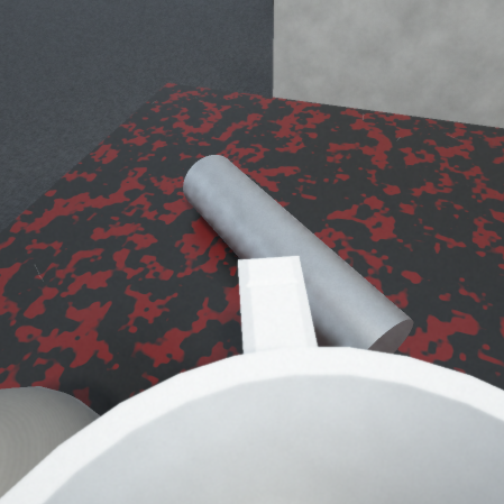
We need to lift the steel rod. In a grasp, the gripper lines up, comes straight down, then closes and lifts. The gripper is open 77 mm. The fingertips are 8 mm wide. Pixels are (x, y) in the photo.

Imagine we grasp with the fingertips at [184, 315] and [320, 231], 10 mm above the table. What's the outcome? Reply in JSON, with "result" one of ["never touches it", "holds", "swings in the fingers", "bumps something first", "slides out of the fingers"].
{"result": "holds"}
